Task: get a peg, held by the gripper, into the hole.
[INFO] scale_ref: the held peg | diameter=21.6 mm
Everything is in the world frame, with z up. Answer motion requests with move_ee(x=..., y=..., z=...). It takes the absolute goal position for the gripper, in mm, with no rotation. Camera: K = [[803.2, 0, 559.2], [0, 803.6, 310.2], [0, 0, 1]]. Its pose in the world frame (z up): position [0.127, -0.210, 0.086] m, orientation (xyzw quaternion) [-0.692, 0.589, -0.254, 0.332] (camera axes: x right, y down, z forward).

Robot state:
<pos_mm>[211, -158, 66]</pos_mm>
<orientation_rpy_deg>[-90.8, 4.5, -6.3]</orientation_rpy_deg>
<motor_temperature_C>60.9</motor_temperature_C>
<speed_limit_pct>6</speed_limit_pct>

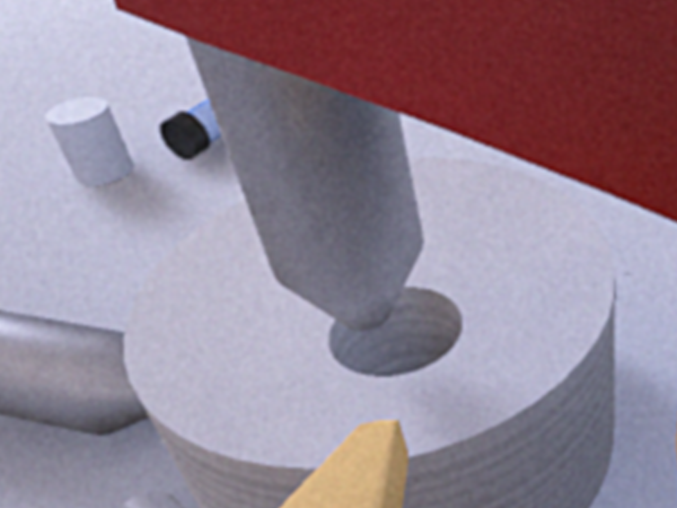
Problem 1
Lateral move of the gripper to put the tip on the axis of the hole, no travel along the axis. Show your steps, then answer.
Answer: Now at [211, -158, 66]
Move by [5, -2, 0]
x: 211 + 5 = 216
y: -158 - 2 = -160
z: 66 + 0 = 66
Final answer: move_ee(x=216, y=-160, z=66)
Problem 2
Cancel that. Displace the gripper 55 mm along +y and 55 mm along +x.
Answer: move_ee(x=266, y=-103, z=66)
